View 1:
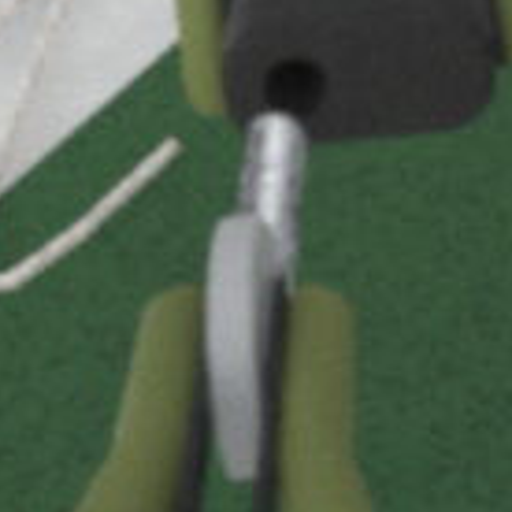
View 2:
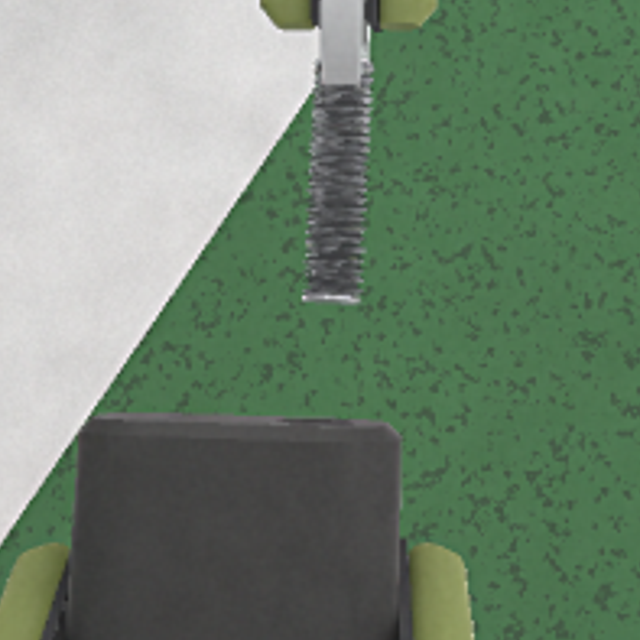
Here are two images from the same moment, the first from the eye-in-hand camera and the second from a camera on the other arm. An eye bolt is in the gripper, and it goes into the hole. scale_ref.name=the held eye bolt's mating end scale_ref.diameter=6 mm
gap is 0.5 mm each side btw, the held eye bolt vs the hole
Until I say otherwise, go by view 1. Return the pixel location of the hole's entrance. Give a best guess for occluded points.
[296, 89]
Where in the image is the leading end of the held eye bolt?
[276, 139]
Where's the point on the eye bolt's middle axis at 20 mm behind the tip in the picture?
[260, 268]
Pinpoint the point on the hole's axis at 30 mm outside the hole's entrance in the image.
[280, 256]
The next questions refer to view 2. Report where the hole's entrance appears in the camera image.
[313, 421]
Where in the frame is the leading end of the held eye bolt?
[332, 302]
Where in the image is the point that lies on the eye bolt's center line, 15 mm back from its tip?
[340, 143]
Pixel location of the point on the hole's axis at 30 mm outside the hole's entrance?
[324, 100]
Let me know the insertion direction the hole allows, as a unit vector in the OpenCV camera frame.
[-0.03, 0.98, -0.20]
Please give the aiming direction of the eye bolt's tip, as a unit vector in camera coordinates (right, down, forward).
[-0.05, 0.97, -0.25]
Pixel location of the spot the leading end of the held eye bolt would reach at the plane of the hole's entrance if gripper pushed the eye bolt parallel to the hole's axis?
[328, 422]
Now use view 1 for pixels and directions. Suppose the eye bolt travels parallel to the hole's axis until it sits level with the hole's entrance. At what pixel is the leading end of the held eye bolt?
[282, 86]
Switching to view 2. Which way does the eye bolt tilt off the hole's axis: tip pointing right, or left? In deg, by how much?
1° left
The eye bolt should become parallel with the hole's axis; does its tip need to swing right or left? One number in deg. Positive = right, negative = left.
1
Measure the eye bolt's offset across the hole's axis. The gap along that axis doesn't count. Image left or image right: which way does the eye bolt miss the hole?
Image right
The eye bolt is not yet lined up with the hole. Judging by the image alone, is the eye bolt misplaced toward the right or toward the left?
Toward the right
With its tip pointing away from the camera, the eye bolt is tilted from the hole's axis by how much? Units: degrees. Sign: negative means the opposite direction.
-3
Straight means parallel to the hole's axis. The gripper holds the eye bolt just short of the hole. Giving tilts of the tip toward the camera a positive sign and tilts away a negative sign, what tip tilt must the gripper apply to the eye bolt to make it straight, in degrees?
-3°
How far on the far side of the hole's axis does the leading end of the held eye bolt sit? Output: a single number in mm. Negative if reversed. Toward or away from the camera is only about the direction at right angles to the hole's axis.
-1
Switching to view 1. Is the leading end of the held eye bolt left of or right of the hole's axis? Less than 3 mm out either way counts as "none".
none
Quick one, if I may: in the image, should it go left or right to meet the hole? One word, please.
right
